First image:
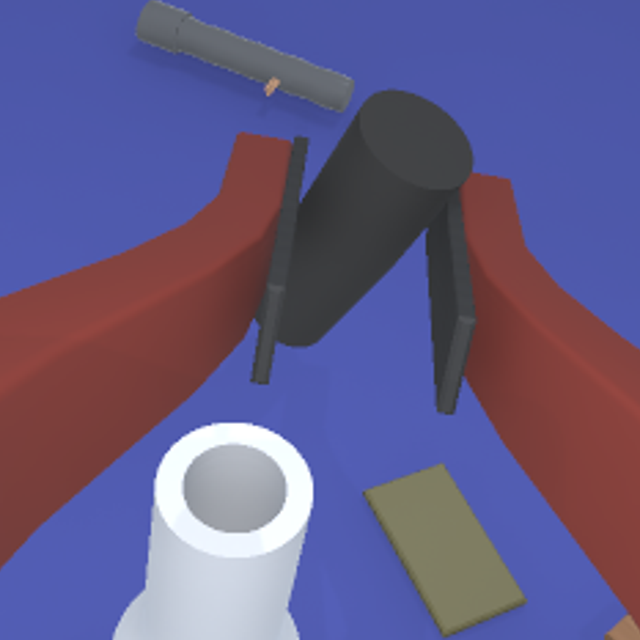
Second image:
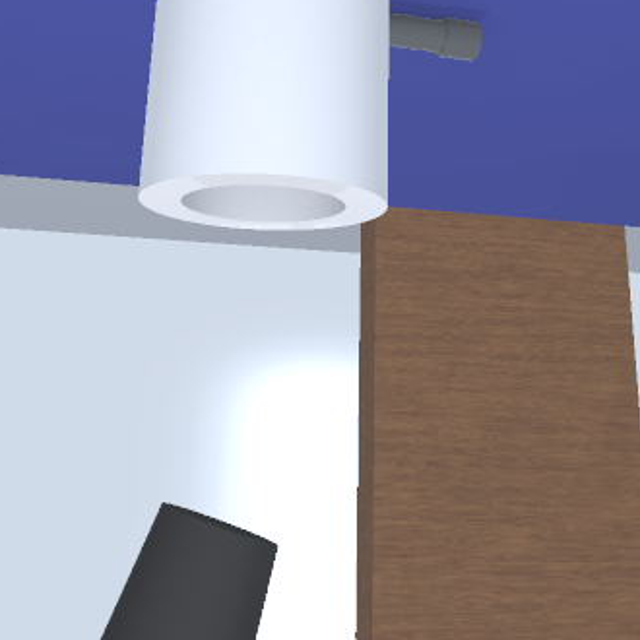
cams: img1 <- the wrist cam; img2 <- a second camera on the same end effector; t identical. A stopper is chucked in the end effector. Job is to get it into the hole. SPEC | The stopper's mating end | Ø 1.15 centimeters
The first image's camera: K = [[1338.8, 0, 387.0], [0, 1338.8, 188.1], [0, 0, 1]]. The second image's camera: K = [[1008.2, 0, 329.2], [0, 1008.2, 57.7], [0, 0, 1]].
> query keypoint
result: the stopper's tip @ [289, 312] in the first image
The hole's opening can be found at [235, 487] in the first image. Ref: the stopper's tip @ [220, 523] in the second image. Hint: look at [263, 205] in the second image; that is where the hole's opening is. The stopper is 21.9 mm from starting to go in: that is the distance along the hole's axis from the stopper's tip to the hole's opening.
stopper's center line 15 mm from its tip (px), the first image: [348, 231]
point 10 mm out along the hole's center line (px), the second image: [256, 346]
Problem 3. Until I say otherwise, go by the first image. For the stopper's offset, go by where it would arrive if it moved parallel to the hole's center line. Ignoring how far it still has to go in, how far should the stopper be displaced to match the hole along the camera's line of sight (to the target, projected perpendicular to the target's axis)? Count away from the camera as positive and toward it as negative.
-9 mm
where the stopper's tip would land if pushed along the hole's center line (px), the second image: [237, 227]
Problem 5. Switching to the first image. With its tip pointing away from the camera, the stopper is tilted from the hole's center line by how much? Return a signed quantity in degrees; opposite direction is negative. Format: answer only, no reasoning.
2
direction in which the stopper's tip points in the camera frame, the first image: [-0.45, 0.61, 0.66]
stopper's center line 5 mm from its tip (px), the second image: [195, 596]
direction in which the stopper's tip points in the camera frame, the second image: [0.32, -0.87, 0.38]
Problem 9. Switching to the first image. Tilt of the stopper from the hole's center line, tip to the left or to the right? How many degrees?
17° left
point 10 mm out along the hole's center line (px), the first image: [243, 436]
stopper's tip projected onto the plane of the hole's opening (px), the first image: [267, 431]
